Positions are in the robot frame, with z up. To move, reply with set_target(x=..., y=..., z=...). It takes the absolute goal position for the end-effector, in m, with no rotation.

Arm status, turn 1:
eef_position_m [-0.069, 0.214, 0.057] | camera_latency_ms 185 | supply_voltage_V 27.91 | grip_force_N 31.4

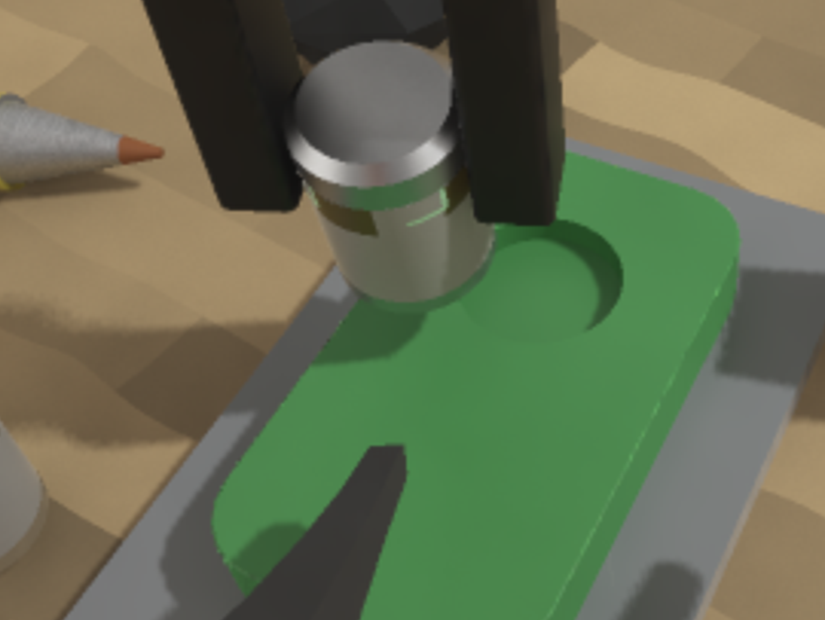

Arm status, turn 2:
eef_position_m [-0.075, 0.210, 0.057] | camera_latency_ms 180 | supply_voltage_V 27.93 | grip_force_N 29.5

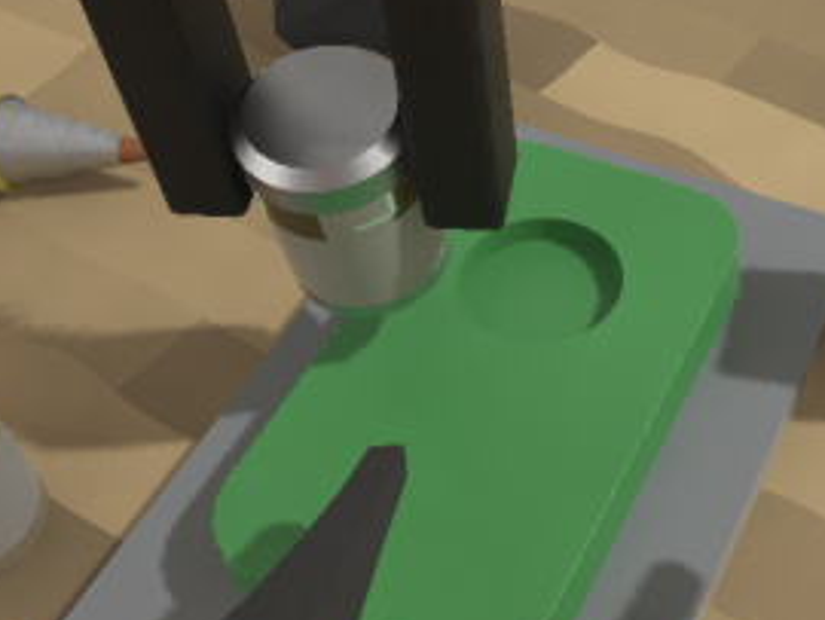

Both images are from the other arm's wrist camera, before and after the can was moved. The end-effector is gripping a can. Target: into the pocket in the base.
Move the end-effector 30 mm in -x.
set_target(x=-0.105, y=0.210, z=0.057)
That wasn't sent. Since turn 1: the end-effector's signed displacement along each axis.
[-0.006, -0.004, 0.000]
